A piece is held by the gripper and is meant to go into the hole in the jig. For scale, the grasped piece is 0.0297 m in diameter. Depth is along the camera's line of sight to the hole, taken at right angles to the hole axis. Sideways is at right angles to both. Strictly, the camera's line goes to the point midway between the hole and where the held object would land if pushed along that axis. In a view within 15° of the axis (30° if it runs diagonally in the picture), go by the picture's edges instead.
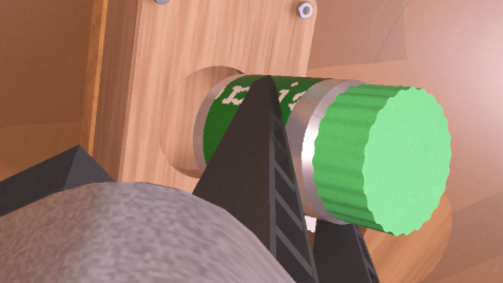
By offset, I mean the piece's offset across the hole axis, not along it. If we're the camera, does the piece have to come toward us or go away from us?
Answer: away from us
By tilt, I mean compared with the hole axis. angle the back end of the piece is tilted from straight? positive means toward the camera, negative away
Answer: -4.3°
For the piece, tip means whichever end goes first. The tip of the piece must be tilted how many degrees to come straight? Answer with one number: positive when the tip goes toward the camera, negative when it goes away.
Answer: -4.3°
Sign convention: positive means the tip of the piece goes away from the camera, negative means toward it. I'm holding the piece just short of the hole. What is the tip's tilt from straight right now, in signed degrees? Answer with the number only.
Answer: -4.3
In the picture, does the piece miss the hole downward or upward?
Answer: It misses upward in the picture.
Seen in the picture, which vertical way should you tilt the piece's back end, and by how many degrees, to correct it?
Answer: Down, 15.5°
